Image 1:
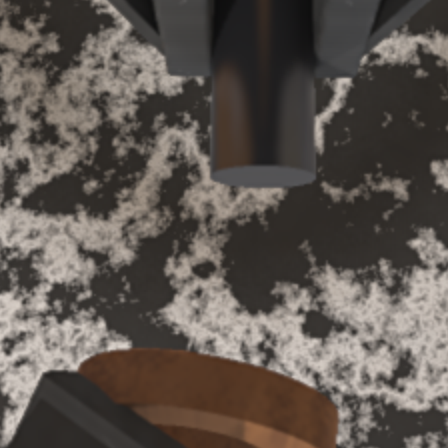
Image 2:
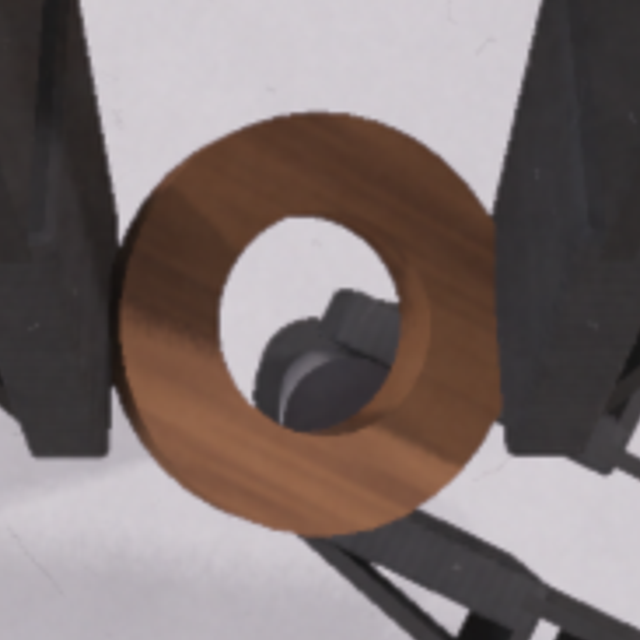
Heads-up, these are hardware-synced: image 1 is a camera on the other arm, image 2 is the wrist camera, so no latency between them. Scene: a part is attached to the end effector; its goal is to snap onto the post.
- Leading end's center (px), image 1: (207, 394)
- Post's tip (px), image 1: (262, 177)
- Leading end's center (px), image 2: (301, 325)
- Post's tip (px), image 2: (350, 425)
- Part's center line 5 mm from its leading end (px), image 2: (325, 324)
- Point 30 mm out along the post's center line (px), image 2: (371, 456)
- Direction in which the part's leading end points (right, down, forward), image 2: [-0.31, -0.03, 0.95]
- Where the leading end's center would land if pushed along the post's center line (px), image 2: (297, 324)
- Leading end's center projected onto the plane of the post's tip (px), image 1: (212, 191)

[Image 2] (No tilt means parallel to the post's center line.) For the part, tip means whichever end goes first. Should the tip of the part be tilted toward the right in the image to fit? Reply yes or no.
yes

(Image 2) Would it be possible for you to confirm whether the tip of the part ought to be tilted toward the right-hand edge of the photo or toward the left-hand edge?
It ought to be tilted toward the right-hand edge.

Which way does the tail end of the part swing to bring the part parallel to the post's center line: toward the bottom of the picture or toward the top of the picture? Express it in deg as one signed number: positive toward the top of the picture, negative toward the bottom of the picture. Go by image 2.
-1

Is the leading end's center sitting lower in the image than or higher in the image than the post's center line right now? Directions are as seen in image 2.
Higher

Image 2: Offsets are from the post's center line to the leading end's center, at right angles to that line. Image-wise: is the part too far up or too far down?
Too far up
